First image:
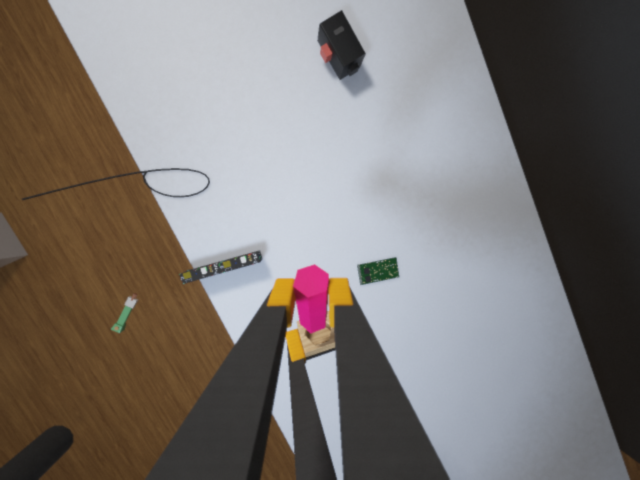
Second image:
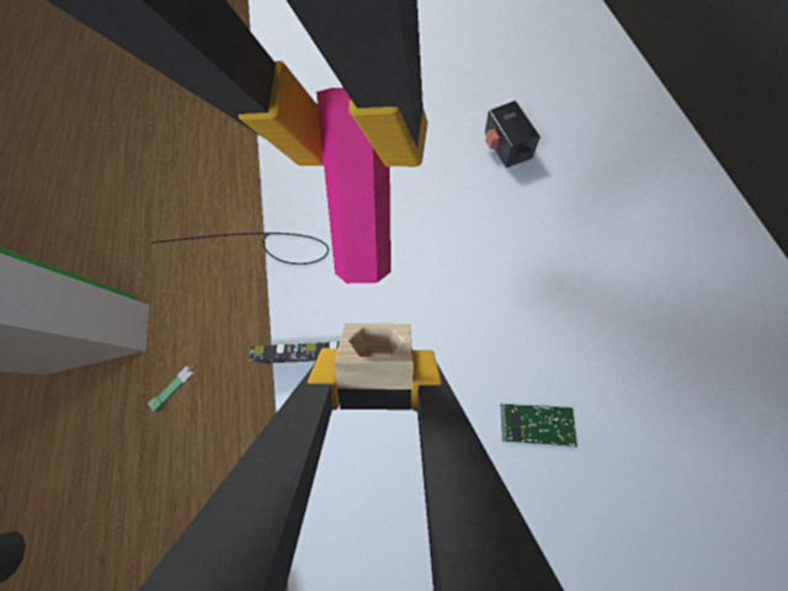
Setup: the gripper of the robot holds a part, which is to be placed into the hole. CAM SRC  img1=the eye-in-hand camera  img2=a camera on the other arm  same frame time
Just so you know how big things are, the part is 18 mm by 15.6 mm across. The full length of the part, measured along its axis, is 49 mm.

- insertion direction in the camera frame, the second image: [-0.01, 0.88, 0.48]
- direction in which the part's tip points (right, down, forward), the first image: [0.00, 0.62, 0.79]
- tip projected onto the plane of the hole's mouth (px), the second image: (365, 341)
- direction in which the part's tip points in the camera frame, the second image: [0.01, 0.89, 0.46]
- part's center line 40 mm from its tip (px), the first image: (311, 288)
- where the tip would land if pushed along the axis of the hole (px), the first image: (313, 332)
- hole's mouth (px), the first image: (318, 330)
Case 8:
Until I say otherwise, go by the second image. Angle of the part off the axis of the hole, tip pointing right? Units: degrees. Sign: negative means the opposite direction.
1
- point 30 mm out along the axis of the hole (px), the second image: (374, 263)
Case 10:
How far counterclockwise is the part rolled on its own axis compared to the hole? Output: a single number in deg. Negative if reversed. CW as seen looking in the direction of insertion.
3
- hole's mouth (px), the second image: (375, 340)
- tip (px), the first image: (313, 319)
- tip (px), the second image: (363, 273)
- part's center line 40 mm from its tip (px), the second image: (355, 130)
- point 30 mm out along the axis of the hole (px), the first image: (319, 314)
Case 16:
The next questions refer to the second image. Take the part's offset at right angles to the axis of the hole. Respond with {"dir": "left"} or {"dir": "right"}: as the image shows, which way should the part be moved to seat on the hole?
{"dir": "right"}
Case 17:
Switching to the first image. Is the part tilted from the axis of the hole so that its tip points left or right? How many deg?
right, 1 deg
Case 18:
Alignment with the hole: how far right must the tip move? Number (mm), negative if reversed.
3.2
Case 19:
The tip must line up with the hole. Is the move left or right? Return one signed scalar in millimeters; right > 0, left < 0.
3.2
